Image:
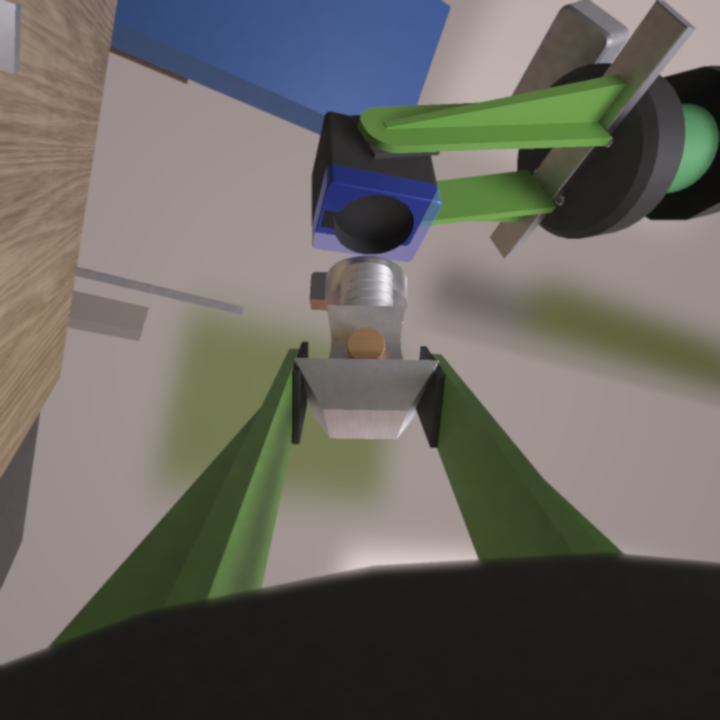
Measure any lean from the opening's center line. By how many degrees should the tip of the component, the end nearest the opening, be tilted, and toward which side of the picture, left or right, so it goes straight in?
5° to the left
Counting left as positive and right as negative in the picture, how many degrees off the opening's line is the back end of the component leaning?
5°
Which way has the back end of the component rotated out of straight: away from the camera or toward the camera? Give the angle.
Away from the camera, 7°
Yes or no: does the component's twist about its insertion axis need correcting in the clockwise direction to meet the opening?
Yes
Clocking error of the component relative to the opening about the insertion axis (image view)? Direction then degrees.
CCW 15 deg
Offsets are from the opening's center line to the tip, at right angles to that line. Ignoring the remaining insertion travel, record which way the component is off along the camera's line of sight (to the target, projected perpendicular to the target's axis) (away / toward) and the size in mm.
Away, 4.0 mm
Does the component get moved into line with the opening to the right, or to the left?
right
